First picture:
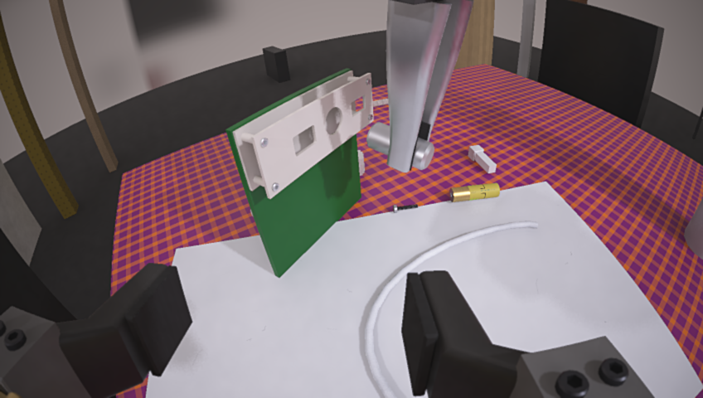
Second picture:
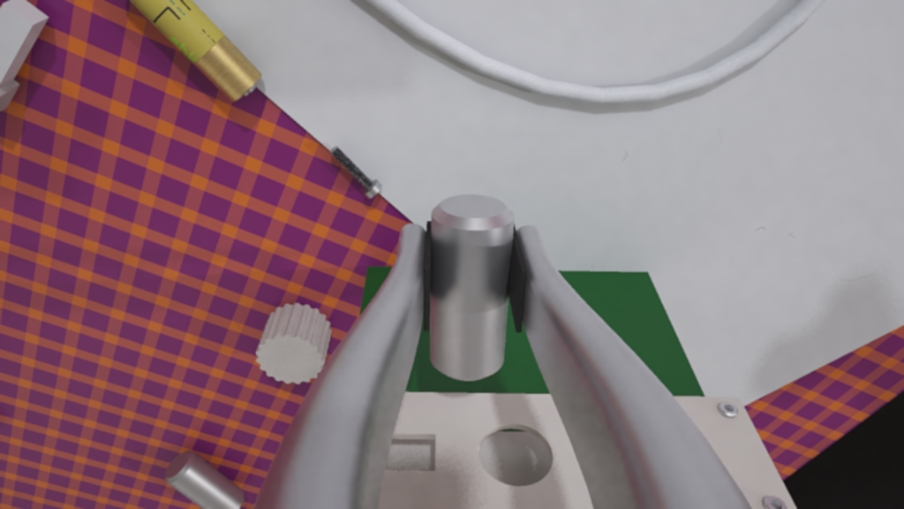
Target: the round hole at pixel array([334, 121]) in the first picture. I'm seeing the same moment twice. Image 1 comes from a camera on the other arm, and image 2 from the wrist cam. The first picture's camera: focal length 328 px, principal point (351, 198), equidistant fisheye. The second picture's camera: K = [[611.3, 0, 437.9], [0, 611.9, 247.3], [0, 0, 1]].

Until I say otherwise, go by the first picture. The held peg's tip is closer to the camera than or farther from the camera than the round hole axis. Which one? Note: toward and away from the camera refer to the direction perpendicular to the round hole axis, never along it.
farther
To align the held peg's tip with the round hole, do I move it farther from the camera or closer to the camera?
closer
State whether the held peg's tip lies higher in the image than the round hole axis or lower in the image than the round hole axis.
lower
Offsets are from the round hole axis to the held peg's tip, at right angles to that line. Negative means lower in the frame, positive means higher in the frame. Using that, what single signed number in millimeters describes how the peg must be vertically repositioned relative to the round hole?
+2.9 mm
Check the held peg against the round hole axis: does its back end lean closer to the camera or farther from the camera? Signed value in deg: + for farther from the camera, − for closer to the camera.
5
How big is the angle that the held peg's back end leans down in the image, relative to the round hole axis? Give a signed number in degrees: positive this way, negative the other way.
8
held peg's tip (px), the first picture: (372, 134)
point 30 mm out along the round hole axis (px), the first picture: (371, 129)
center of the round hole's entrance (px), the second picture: (515, 453)
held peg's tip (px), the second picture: (466, 362)
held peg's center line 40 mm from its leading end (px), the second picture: (472, 220)
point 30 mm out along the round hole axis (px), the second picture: (525, 372)
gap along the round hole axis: 0.0217 m
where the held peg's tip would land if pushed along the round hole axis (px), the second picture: (463, 418)
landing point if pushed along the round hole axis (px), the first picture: (347, 128)
